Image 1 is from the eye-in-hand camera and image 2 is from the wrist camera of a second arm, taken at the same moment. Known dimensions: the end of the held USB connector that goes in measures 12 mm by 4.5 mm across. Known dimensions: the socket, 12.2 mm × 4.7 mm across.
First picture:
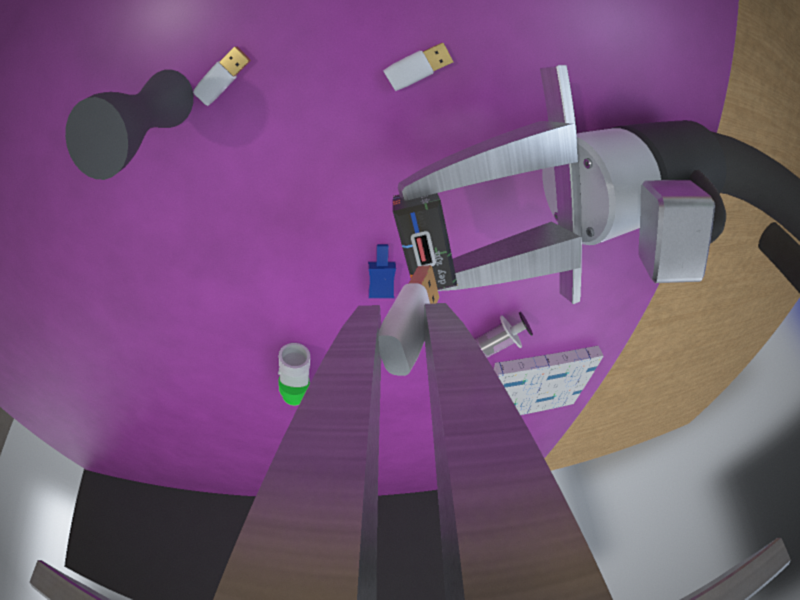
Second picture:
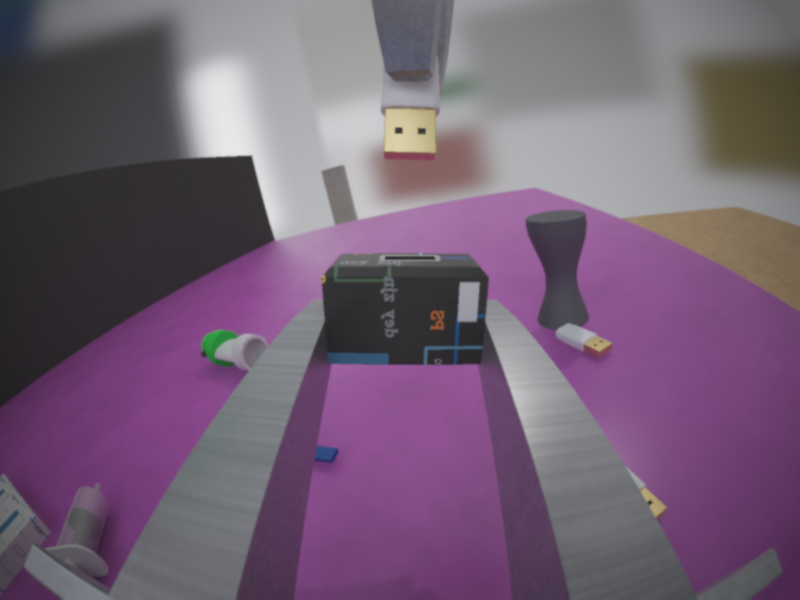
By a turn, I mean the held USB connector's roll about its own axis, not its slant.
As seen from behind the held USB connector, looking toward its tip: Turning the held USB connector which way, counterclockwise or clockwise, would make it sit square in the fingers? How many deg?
Clockwise, 14°
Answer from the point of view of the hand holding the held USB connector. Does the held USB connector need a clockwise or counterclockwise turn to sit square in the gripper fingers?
Clockwise
